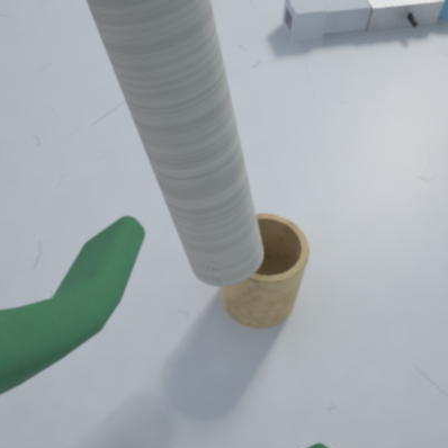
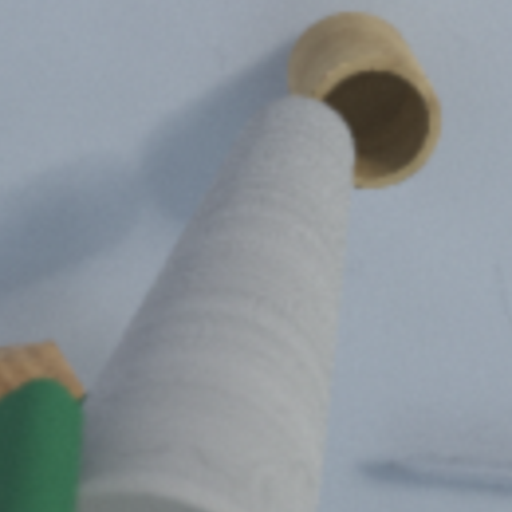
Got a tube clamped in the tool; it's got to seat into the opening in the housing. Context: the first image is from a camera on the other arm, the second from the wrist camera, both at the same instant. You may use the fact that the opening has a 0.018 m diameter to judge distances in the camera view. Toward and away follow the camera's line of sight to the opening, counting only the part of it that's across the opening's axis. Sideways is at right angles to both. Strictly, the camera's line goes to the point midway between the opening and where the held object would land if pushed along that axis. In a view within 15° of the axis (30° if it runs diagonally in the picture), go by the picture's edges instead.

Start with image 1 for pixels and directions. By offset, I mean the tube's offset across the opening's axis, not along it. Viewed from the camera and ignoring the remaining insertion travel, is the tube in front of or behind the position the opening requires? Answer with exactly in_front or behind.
in_front
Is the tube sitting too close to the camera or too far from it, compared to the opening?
Too close
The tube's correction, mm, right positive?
9 mm
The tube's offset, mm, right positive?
-9 mm
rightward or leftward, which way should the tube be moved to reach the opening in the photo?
rightward
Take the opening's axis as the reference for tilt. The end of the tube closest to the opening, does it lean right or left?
It leans right.
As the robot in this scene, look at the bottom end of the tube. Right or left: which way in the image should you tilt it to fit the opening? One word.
left
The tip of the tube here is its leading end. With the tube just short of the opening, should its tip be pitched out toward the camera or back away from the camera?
Back away from the camera
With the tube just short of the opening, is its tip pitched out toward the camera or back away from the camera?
Out toward the camera
